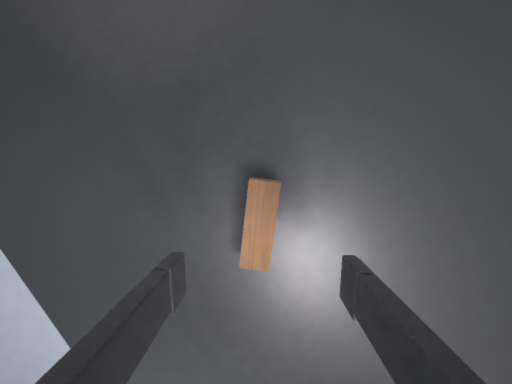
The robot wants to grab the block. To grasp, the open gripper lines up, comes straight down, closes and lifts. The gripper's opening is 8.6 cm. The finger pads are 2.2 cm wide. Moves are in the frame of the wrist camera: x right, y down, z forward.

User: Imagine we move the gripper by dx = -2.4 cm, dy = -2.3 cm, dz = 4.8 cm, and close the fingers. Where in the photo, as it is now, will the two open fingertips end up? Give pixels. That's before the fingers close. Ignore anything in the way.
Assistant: [175, 220] and [283, 221]

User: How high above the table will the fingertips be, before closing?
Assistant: 1.0 cm

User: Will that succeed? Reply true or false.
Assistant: true

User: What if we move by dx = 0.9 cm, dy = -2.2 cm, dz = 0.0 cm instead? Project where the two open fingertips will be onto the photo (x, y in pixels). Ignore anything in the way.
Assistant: [200, 234] and [355, 237]

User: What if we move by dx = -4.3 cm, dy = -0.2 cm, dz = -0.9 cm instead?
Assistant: [96, 276] and [261, 279]
